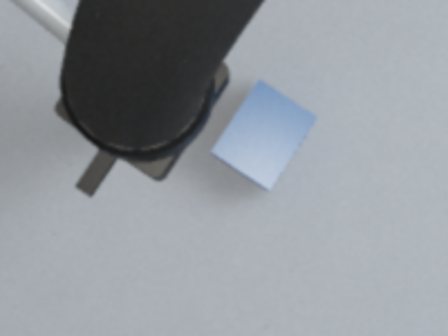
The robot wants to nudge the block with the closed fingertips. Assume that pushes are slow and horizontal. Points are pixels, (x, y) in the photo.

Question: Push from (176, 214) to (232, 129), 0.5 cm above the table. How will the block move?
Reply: It slides, and turns clockwise by about 30° (seen from above).
